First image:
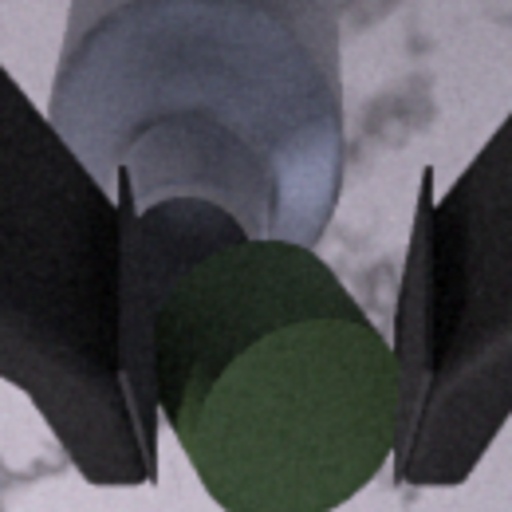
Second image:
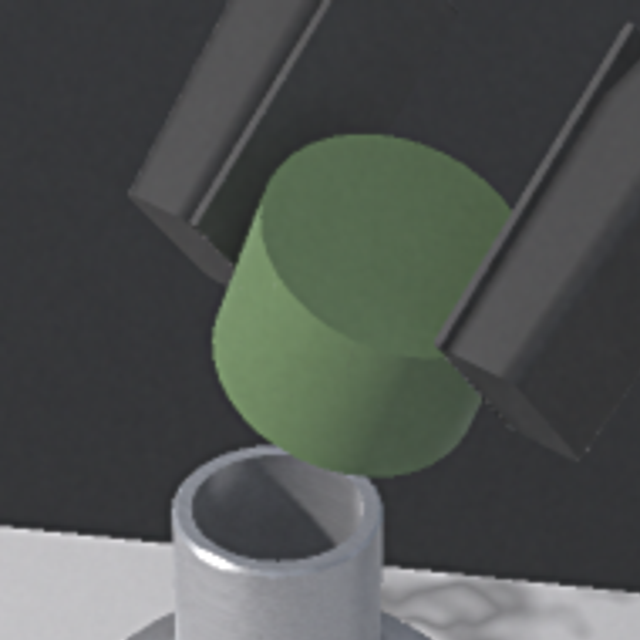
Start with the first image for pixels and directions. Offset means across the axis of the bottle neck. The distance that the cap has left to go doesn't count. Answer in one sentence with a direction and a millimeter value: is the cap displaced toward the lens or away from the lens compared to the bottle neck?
It is displaced 1.0 mm toward the lens.
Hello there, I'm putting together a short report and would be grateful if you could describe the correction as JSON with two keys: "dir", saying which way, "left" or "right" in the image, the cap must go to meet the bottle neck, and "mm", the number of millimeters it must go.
{"dir": "left", "mm": 7.3}
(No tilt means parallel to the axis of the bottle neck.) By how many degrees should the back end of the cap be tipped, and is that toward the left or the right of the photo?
21°, toward the left.
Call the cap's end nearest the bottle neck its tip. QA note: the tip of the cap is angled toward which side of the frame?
Left
